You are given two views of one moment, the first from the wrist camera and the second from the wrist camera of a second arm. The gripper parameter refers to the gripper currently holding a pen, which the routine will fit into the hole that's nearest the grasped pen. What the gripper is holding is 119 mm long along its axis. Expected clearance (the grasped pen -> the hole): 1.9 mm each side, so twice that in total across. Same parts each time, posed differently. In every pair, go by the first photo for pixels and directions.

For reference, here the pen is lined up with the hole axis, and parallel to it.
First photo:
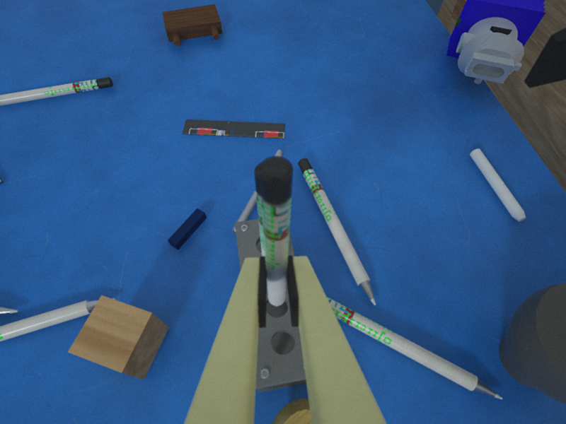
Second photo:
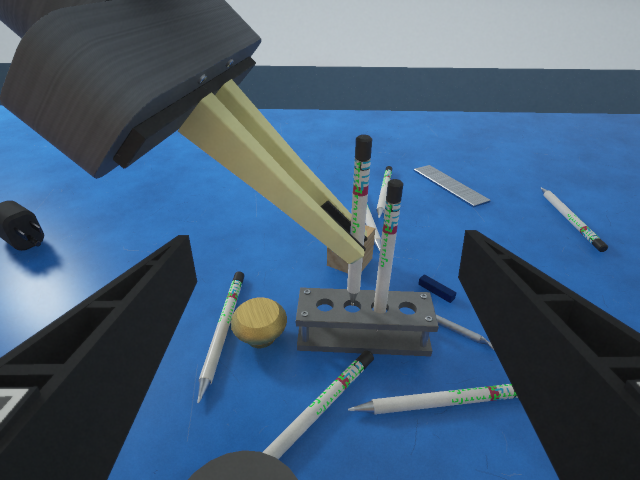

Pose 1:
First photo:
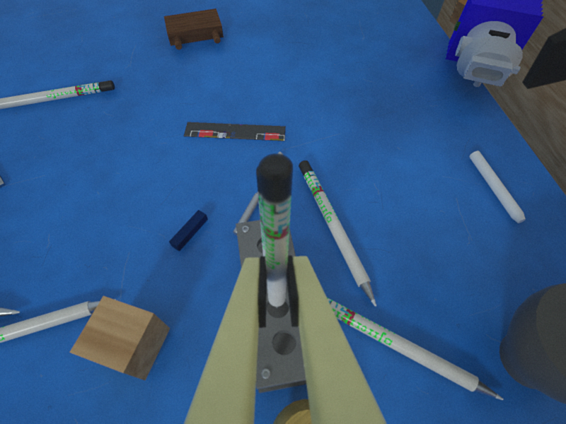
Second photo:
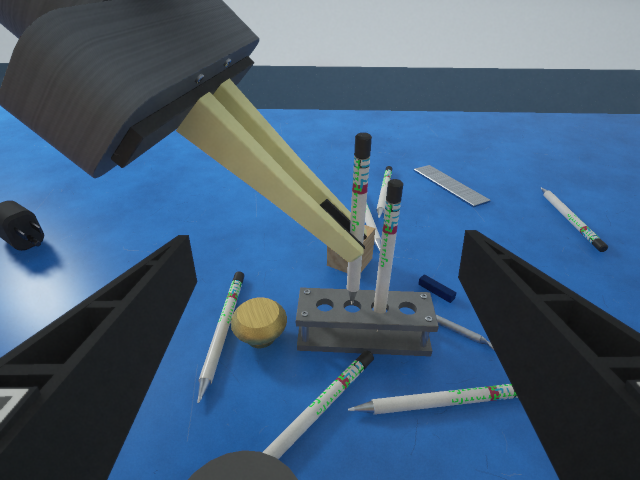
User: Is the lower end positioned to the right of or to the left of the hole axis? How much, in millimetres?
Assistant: left, 1 mm
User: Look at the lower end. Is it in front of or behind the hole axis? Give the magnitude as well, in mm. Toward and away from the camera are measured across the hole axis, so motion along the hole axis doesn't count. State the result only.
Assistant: in front, 1 mm
